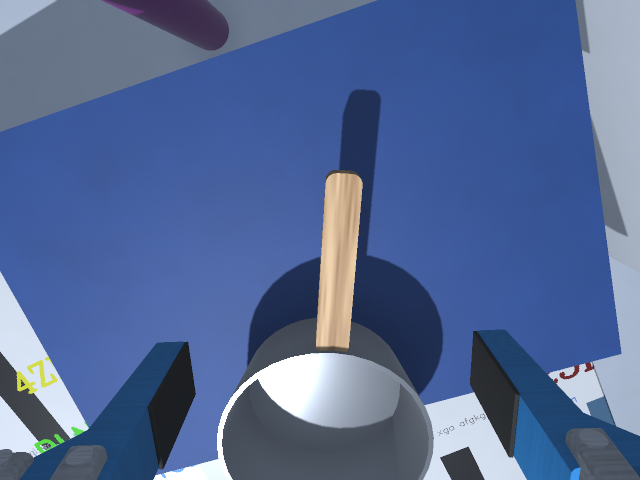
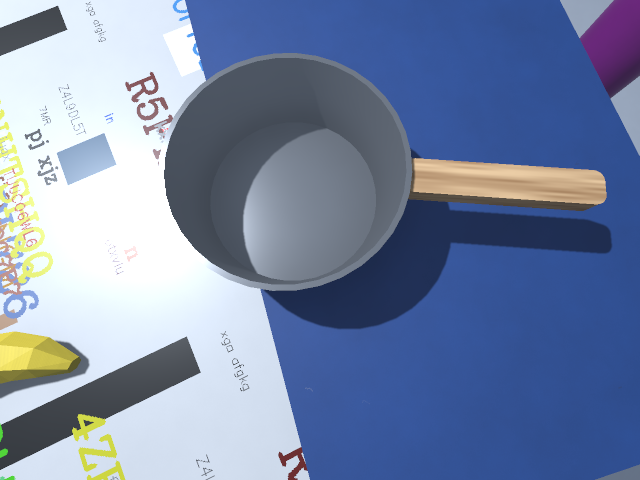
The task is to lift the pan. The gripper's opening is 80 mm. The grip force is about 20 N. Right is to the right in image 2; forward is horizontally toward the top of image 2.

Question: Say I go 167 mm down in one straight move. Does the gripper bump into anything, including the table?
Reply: No
